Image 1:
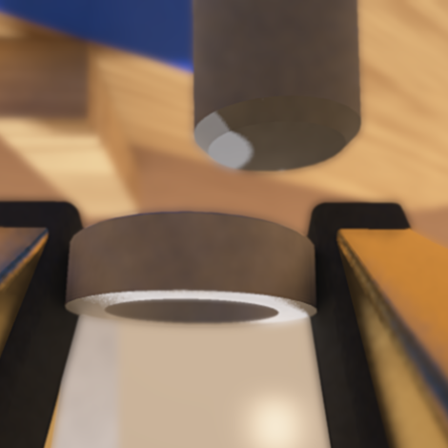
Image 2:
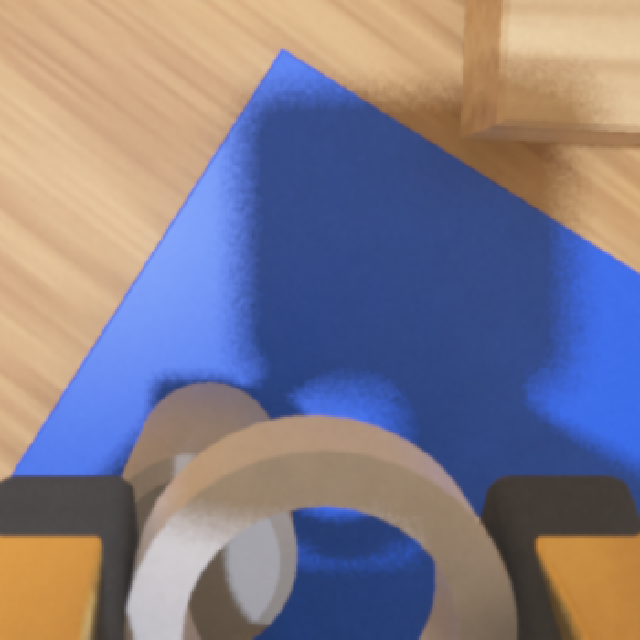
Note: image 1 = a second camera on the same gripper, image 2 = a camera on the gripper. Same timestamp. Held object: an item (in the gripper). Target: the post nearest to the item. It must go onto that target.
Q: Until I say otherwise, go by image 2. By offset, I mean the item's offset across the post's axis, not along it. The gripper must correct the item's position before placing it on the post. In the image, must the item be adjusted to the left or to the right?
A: To the left

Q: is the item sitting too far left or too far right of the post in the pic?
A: too far right

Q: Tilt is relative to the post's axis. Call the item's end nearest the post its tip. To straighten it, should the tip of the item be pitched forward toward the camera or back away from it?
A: The tip should be pitched back away from the camera.

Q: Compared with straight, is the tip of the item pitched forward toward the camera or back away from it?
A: The tip is pitched forward toward the camera.

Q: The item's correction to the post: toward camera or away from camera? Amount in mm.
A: Away from camera, 1.8 mm.
